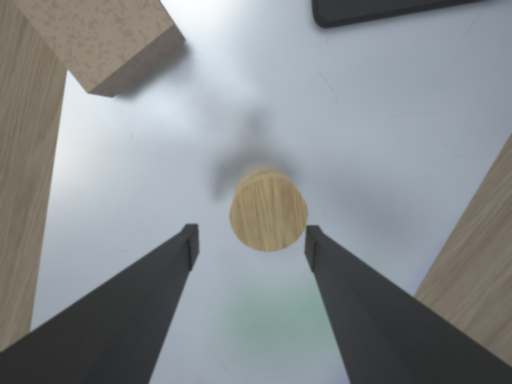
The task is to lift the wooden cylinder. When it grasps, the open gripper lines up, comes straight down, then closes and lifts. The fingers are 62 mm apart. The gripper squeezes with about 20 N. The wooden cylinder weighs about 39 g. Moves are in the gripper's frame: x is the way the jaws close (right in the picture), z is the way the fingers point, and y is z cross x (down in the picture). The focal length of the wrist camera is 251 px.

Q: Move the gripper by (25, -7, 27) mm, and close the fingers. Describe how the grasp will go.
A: A finger hits the wooden cylinder on the way in.

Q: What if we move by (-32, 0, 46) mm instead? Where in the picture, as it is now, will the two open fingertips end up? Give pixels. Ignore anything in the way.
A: (170, 211) and (251, 212)

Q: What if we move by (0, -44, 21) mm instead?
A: (203, 158) and (303, 159)

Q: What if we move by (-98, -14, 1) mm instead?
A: (27, 213) and (136, 215)

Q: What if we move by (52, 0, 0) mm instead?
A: (287, 239) and (391, 240)

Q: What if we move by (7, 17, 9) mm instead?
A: (213, 256) and (310, 257)

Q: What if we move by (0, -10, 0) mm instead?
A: (198, 222) and (306, 223)

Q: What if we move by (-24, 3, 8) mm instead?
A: (163, 236) and (263, 237)
